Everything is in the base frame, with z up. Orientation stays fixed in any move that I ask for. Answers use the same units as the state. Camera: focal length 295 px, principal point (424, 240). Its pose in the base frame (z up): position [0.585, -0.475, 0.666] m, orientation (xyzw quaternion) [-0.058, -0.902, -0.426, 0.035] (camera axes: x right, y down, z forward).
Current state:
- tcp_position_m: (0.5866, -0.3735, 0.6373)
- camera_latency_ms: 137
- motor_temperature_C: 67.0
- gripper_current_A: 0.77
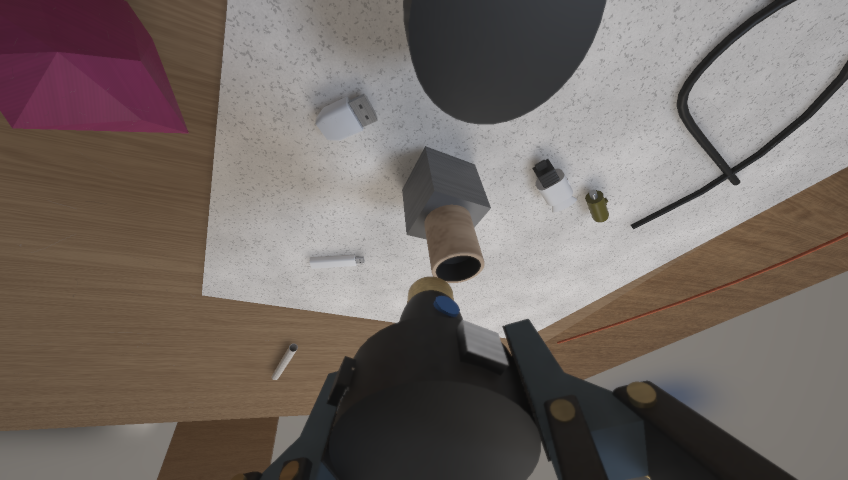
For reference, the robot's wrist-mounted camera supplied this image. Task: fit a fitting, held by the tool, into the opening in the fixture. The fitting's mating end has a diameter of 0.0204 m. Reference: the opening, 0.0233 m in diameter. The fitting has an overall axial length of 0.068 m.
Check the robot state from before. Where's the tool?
(0.5866, -0.3735, 0.6373)
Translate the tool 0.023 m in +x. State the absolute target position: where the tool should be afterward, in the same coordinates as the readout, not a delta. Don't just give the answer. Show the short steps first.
Now at (0.5866, -0.3735, 0.6373)
Move by (0.0230, 0.0000, 0.0000)
x: 0.5866 + 0.0230 = 0.6096
y: -0.3735 + 0.0000 = -0.3735
z: 0.6373 + 0.0000 = 0.6373
Final answer: (0.6096, -0.3735, 0.6373)
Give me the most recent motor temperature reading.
67.0 C
